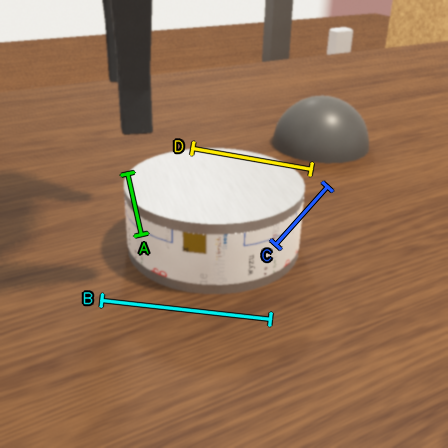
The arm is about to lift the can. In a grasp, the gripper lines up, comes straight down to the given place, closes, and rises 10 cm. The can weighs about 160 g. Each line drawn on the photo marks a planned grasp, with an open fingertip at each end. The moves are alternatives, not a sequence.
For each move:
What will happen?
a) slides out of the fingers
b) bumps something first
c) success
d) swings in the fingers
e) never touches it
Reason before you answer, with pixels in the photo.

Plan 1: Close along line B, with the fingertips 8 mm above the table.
Open fingertips: [101, 300] and [270, 319]
Way in: clear.
Between the pads: nothing. They close 19 mm to the side of it.
Answer: e

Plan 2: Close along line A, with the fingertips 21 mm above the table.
Open fingertips: [127, 173] and [141, 234]
Way in: a finger hits the can at [139, 207].
Answer: b
